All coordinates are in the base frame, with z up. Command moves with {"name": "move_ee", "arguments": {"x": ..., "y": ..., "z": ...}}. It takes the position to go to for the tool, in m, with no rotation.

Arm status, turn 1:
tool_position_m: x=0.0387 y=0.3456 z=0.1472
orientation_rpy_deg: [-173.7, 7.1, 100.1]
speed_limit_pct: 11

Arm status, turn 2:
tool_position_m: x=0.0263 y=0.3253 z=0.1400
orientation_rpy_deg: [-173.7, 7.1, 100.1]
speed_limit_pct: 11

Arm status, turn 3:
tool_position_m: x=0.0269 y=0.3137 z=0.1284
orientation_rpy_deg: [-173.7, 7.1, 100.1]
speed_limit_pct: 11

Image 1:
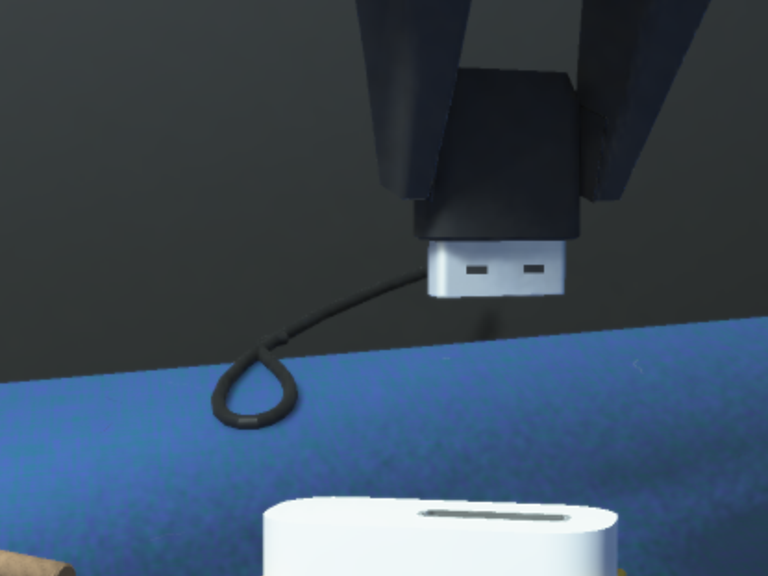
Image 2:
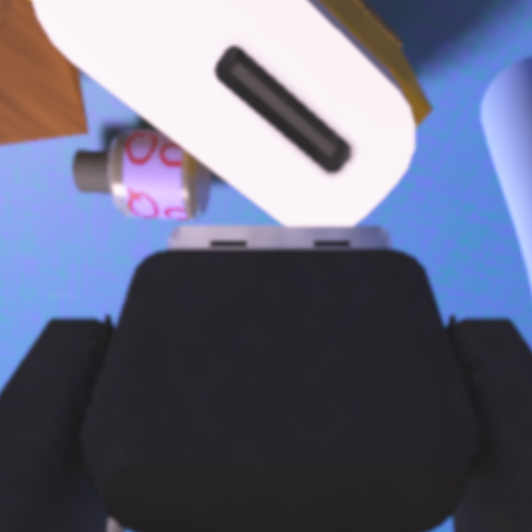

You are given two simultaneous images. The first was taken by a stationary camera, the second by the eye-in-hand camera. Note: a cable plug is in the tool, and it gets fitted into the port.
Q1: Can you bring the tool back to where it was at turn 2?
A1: {"name": "move_ee", "arguments": {"x": 0.0263, "y": 0.3253, "z": 0.1400}}
